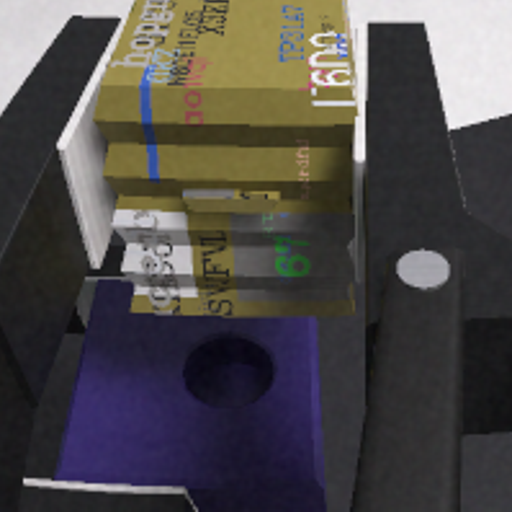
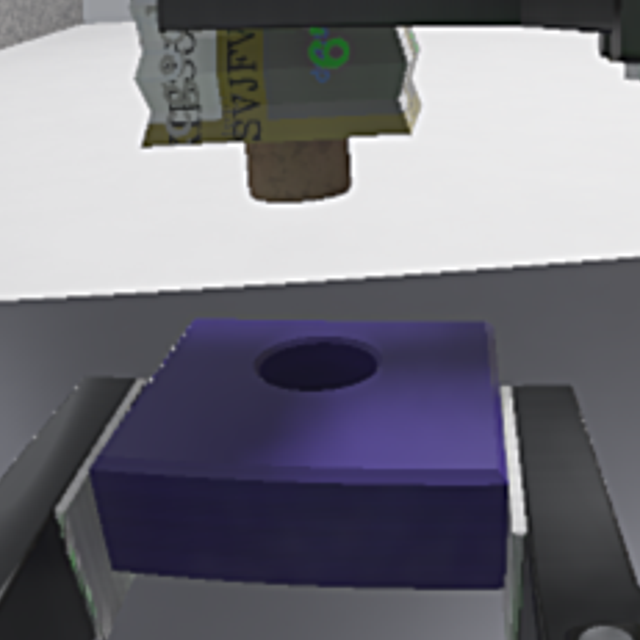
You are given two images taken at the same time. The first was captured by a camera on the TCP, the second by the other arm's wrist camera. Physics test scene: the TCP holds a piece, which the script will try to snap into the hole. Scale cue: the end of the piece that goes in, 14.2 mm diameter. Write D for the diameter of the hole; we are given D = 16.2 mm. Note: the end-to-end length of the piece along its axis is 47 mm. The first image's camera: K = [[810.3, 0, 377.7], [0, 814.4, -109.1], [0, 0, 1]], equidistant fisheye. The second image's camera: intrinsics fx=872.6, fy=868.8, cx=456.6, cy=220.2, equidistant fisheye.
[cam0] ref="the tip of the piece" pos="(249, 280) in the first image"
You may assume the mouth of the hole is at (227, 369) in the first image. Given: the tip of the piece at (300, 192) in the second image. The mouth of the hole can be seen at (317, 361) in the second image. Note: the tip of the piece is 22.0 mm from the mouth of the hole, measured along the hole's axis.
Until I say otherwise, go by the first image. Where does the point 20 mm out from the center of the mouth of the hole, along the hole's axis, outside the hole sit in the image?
(213, 298)
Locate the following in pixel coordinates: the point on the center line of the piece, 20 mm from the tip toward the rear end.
(242, 186)
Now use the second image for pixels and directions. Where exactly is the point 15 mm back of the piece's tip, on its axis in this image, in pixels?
(293, 81)
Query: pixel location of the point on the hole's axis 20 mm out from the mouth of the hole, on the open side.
(309, 219)
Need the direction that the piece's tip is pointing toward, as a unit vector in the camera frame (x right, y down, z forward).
[0.03, 0.97, 0.24]
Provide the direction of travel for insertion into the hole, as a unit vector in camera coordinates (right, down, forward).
[0.00, 0.96, 0.28]
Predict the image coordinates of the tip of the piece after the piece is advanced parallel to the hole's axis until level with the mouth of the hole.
(309, 343)
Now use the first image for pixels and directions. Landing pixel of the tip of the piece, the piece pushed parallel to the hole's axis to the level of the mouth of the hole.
(261, 359)
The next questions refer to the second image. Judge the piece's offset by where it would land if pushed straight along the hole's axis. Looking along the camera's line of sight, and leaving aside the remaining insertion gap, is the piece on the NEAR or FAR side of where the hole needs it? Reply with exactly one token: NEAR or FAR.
FAR
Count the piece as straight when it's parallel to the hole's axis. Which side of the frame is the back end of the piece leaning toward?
Left
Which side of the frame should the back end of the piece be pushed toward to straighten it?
Right
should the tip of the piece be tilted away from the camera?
yes
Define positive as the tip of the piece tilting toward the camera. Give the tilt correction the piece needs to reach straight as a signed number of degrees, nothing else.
-2.4
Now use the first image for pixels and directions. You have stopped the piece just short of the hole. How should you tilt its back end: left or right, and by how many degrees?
Left, 2.4°
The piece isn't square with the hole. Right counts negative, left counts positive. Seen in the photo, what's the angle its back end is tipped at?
-2.4°
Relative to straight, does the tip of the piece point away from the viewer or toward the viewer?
toward
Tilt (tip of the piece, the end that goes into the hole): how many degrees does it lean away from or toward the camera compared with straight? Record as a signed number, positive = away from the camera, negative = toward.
-1.6°
